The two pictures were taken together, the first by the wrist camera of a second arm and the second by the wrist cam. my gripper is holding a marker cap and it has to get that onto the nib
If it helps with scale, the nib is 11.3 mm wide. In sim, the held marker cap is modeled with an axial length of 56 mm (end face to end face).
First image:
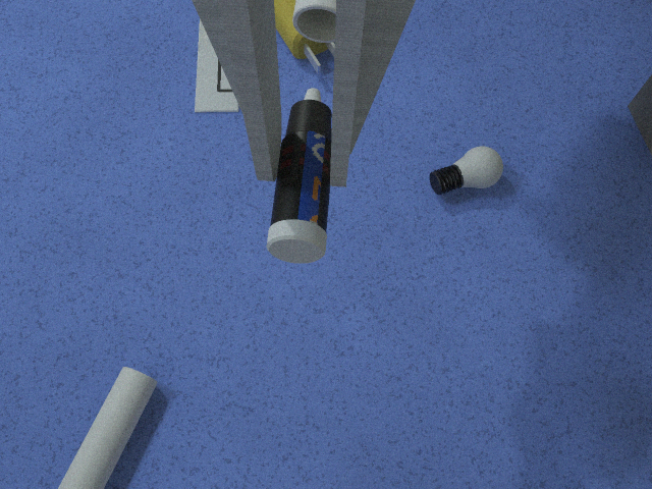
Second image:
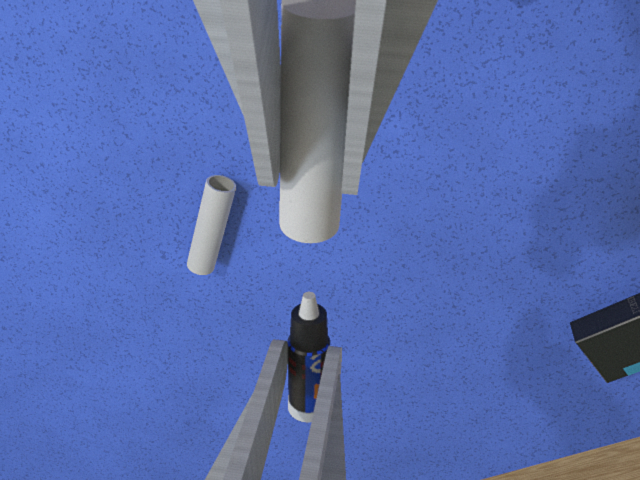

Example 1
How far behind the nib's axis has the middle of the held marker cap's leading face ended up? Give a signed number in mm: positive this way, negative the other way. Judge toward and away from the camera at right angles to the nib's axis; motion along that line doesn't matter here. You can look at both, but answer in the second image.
0.0

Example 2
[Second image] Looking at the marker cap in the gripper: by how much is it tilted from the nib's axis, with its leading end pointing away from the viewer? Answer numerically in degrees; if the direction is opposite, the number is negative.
9

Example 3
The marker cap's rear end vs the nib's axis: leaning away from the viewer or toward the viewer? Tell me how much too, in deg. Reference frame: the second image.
9° toward

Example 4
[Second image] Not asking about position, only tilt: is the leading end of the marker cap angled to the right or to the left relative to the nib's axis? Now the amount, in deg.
2° left

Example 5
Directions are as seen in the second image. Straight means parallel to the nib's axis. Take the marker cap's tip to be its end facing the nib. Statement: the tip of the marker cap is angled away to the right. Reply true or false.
false

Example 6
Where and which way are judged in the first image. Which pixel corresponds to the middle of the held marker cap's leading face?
(320, 25)

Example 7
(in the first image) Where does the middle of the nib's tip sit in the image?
(313, 92)

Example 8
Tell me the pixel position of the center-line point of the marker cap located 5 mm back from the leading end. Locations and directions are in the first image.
(323, 9)

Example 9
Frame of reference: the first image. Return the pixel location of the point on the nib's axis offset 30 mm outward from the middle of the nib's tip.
(323, 6)

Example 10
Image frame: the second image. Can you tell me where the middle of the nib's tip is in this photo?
(309, 295)

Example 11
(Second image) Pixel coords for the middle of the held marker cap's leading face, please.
(309, 224)

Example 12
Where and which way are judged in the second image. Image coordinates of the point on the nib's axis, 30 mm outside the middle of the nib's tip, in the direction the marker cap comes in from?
(309, 199)

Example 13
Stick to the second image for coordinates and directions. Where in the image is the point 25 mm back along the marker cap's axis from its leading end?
(313, 140)

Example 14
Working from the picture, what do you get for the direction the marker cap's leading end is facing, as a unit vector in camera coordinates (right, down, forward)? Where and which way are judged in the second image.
[-0.05, 0.75, 0.66]

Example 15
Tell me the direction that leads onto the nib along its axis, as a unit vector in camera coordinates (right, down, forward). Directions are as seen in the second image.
[-0.01, 0.84, 0.54]

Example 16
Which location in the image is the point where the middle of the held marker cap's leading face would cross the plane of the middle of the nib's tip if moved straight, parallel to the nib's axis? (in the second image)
(309, 295)

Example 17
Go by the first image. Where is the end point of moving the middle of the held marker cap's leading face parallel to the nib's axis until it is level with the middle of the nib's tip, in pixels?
(313, 92)

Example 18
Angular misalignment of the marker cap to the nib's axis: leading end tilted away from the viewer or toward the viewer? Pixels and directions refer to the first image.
Away

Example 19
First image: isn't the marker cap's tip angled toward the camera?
no
